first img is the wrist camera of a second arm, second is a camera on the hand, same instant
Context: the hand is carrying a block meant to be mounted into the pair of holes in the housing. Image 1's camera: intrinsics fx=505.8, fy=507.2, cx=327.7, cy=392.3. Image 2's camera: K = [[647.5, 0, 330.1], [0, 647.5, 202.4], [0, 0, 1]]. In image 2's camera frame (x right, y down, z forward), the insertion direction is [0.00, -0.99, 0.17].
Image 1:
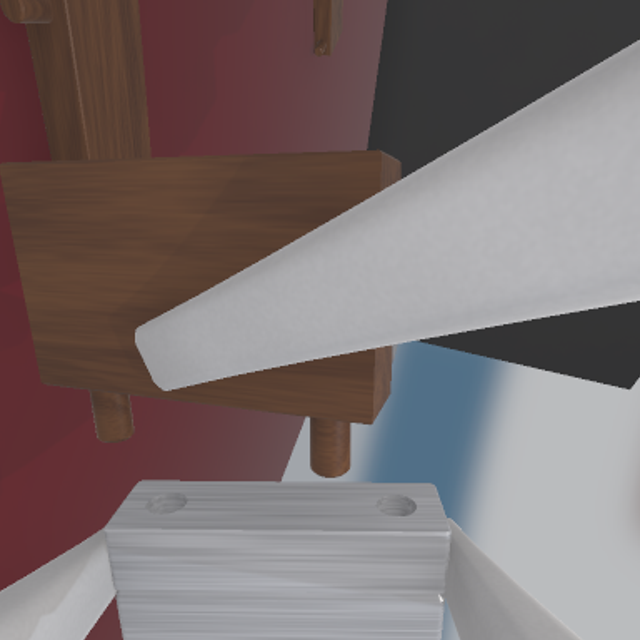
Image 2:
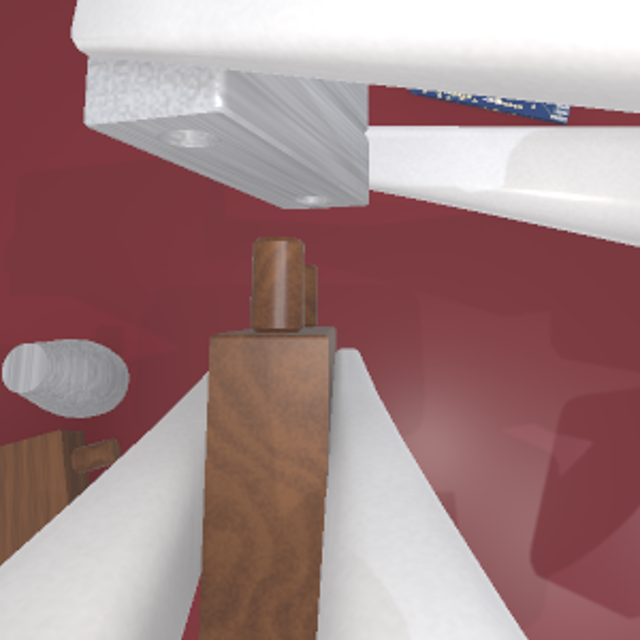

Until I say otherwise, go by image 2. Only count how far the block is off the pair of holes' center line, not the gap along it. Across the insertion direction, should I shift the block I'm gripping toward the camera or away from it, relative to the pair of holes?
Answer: I should shift it toward the camera.

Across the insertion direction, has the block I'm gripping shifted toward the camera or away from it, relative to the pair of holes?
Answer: It has shifted away from the camera.

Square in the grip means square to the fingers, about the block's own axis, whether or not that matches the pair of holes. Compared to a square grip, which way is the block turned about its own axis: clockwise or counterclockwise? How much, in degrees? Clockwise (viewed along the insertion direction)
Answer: clockwise, 1°

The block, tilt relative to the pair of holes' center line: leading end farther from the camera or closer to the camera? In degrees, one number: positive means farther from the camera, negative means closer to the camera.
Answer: 0

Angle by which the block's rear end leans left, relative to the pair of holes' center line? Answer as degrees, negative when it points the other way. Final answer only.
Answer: 0

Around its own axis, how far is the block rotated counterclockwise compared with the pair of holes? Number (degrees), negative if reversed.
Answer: -17
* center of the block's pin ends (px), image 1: x=216, y=452
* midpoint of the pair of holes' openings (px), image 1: x=281, y=504
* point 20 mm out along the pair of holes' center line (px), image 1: x=277, y=402
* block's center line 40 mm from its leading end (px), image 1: x=197, y=212
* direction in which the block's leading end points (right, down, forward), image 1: [0.00, 0.94, 0.33]
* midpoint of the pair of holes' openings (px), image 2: x=263, y=176
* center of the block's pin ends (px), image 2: x=292, y=255
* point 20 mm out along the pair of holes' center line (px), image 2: x=261, y=314
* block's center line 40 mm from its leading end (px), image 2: x=287, y=522
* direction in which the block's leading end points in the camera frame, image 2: [0.01, -0.98, 0.17]
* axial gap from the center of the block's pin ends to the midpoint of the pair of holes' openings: 10.6 mm
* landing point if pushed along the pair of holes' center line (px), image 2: x=292, y=189
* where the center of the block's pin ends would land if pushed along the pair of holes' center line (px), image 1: x=220, y=504
